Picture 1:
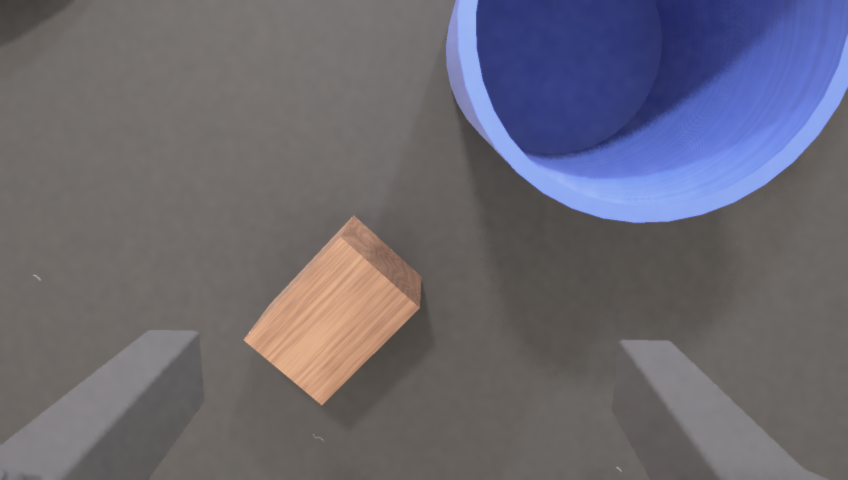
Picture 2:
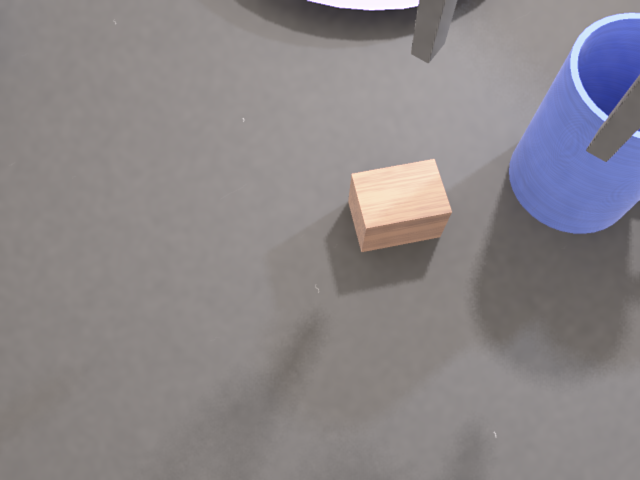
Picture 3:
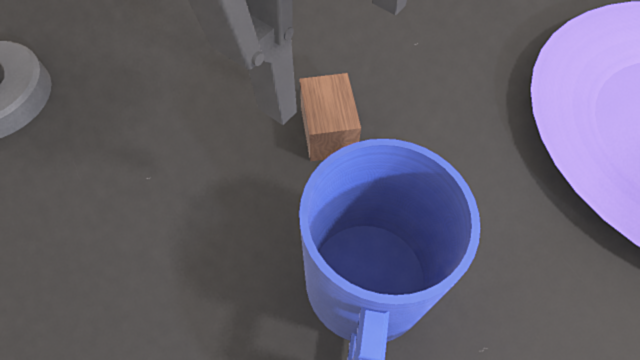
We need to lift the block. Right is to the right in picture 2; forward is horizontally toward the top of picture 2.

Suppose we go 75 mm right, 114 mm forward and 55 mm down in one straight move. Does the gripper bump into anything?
Yes.
